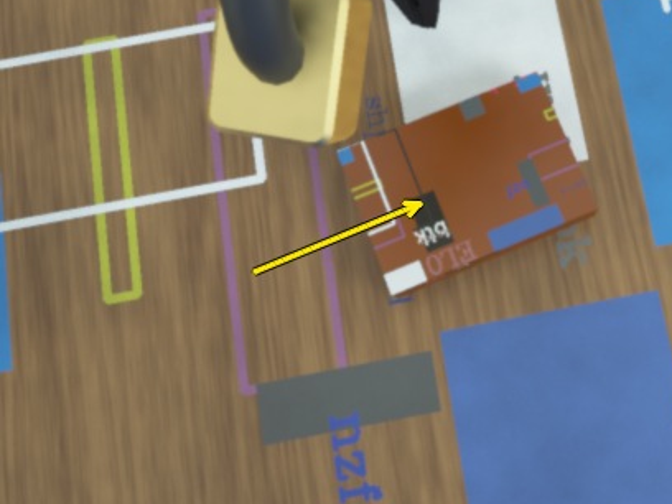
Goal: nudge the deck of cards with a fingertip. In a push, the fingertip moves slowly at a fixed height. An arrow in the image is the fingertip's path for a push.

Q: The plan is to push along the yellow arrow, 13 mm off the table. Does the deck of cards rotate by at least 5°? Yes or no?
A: No
